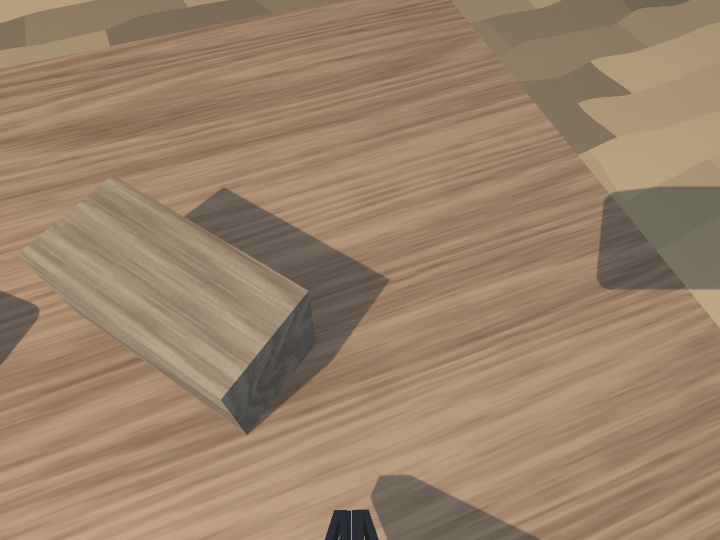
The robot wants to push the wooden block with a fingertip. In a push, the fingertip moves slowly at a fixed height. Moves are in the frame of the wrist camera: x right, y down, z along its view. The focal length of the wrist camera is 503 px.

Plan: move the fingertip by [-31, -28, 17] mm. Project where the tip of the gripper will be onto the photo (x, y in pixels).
[232, 378]

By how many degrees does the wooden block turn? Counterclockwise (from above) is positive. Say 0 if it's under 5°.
0
